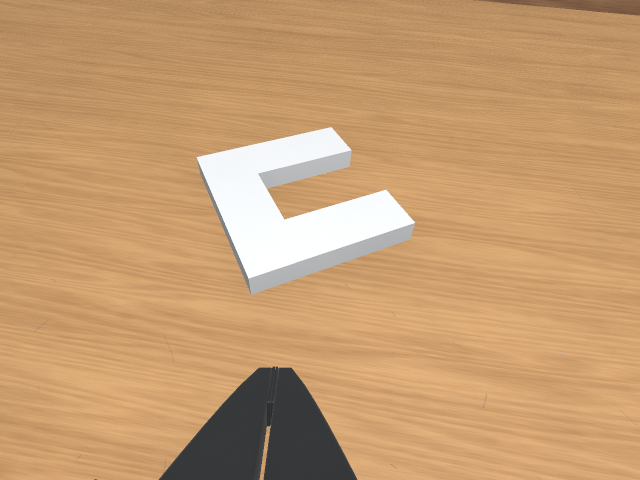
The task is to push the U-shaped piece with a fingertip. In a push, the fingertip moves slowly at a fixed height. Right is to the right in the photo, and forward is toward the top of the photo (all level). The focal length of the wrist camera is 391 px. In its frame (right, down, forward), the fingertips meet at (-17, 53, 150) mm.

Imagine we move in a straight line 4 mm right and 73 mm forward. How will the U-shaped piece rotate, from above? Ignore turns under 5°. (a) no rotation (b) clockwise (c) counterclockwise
a
